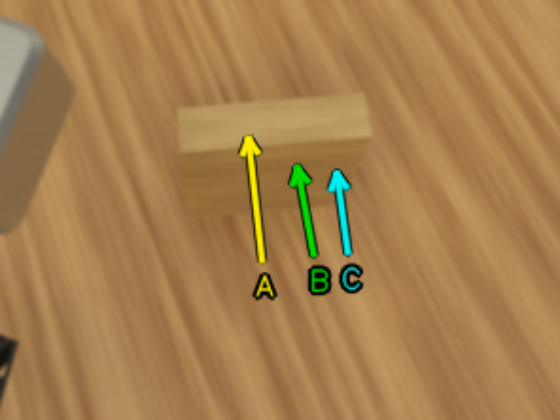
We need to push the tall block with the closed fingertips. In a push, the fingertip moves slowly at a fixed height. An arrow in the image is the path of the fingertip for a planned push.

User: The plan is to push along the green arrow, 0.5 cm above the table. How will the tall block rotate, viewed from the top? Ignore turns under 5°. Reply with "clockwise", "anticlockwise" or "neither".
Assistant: anticlockwise
